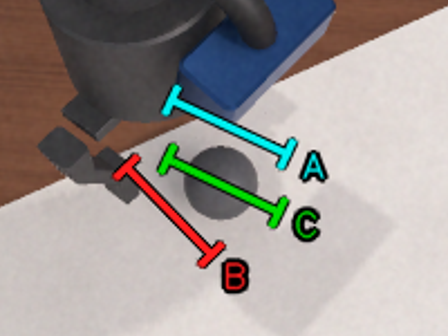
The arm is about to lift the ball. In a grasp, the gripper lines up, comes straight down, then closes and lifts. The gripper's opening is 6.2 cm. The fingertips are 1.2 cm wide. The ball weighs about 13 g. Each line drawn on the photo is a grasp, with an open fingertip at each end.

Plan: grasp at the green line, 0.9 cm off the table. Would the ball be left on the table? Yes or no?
No
